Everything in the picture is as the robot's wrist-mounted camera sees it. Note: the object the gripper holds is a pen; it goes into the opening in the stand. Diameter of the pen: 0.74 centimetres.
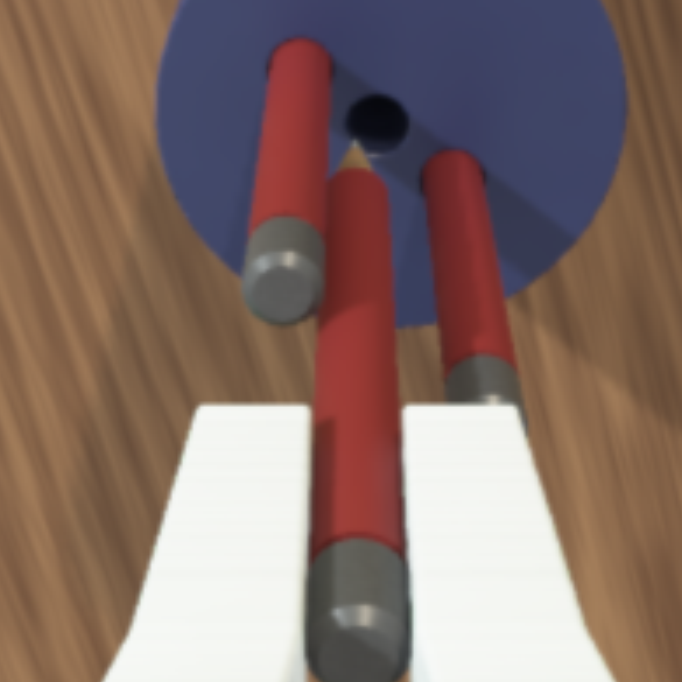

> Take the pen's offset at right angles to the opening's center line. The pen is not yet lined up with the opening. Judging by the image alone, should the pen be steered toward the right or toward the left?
Toward the right
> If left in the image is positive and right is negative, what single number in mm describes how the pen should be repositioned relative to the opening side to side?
-3 mm
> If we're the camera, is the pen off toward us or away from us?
toward us
